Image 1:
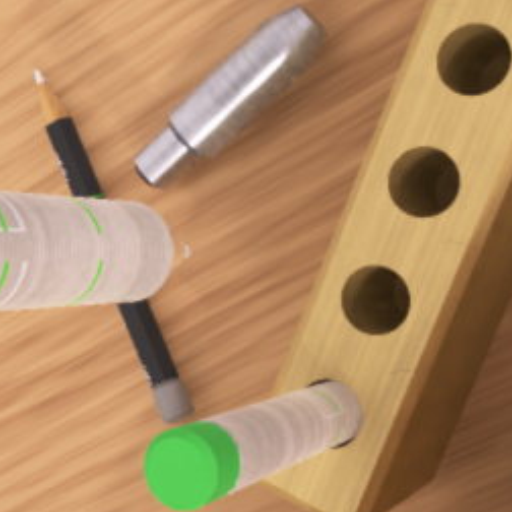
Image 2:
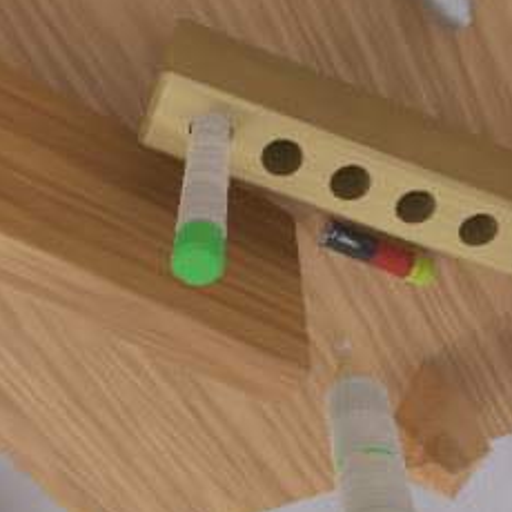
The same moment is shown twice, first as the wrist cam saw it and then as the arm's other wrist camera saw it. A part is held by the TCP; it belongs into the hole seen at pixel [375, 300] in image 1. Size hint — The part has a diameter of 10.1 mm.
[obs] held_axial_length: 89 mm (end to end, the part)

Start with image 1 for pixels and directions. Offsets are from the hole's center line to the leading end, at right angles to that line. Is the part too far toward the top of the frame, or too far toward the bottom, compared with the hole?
Too far toward the top

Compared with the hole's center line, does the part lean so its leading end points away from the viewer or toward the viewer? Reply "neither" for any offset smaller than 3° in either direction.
neither
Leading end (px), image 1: [186, 251]
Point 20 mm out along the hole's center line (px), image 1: [335, 305]
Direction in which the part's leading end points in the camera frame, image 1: [0.52, 0.03, 0.85]
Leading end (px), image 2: [345, 341]
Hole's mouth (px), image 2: [282, 157]
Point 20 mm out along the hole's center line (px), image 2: [286, 197]
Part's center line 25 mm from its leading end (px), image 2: [368, 462]
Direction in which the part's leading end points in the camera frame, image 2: [0.00, -0.49, 0.87]
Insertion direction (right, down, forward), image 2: [0.00, -0.50, 0.86]
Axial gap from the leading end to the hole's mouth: 69.8 mm
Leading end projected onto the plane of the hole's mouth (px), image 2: [311, 155]
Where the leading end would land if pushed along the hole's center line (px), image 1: [370, 251]
